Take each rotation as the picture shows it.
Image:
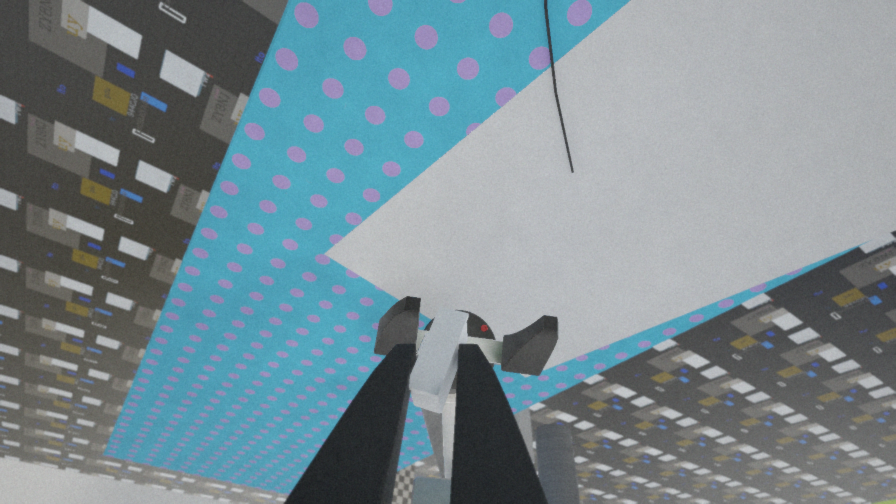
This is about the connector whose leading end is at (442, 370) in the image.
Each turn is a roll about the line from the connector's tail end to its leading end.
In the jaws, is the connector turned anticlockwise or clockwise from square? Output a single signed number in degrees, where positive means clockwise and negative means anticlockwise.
+17

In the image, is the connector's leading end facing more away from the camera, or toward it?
away

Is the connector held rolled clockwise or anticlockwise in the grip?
clockwise
